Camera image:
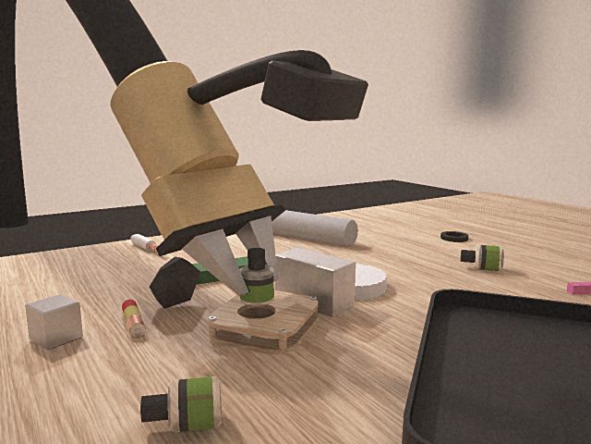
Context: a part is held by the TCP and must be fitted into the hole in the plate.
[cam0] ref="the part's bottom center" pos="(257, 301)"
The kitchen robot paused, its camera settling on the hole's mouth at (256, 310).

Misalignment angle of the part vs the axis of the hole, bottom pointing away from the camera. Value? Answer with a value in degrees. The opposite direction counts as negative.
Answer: 0
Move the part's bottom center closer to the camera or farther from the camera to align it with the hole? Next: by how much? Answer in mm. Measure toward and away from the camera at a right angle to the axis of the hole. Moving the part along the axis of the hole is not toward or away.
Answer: 1.2 mm closer
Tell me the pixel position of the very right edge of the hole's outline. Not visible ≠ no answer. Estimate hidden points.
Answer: (275, 310)
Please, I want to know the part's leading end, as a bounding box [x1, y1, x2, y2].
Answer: [243, 296, 270, 306]
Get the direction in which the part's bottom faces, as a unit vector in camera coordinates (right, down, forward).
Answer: [0.00, 0.97, 0.22]
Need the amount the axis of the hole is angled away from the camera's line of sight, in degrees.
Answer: 67
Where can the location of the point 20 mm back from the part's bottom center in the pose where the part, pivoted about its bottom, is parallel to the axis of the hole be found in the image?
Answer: (256, 272)
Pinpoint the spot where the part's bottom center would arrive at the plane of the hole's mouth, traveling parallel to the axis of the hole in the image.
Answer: (257, 310)
